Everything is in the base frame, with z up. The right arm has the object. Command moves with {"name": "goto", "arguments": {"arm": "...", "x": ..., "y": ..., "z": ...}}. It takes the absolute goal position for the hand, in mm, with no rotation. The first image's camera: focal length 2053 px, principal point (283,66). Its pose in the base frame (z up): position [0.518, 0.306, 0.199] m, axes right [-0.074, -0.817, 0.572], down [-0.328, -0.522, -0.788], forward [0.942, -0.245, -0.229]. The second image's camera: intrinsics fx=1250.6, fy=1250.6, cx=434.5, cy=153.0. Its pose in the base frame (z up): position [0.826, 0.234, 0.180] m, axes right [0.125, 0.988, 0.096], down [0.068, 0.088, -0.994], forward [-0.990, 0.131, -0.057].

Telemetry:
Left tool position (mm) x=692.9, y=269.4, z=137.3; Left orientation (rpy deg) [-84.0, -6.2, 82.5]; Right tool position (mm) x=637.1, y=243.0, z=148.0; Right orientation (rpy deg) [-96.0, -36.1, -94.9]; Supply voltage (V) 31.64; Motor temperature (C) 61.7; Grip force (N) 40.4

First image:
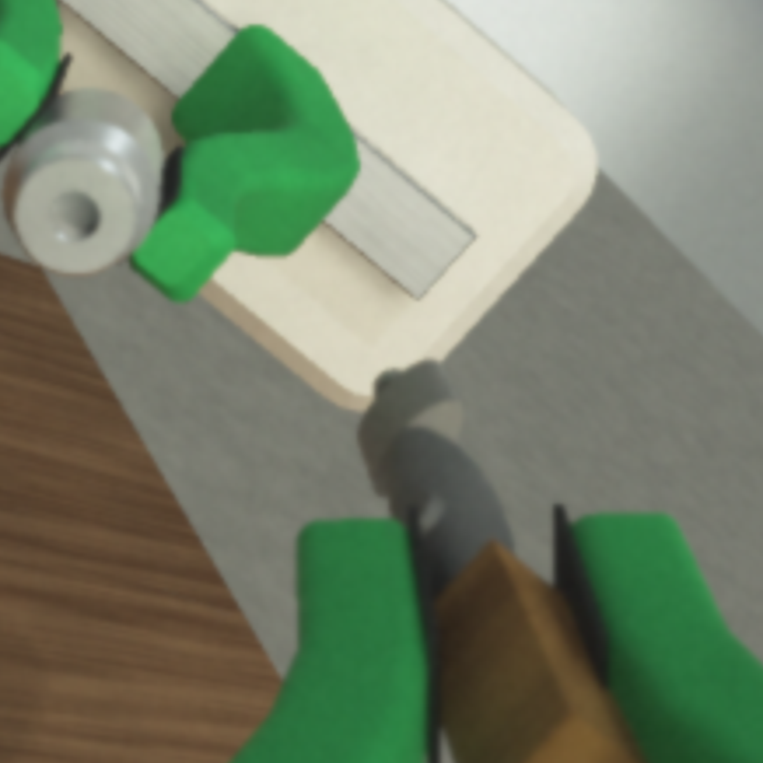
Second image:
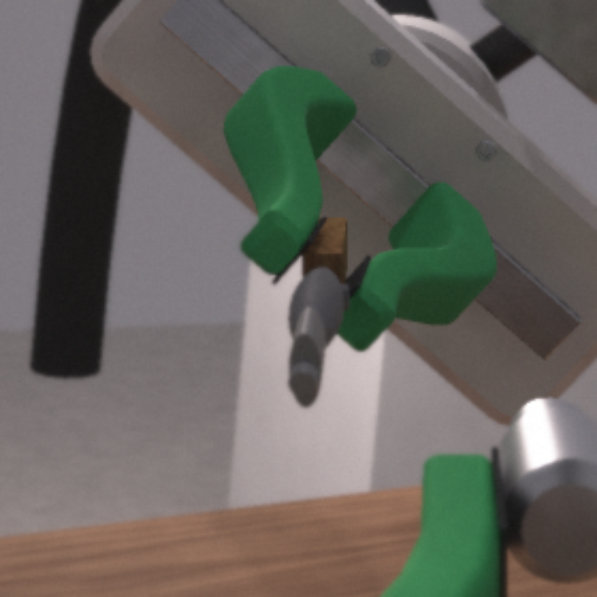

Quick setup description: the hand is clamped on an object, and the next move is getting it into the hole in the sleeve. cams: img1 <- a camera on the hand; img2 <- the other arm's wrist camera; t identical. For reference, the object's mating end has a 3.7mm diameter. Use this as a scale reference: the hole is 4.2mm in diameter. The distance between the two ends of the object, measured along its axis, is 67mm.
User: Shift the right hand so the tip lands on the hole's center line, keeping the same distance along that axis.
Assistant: {"name": "goto", "arguments": {"arm": "right", "x": 640.4, "y": 273.5, "z": 144.7}}
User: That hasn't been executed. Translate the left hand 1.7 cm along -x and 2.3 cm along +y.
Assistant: {"name": "goto", "arguments": {"arm": "left", "x": 675.9, "y": 292.4, "z": 137.3}}
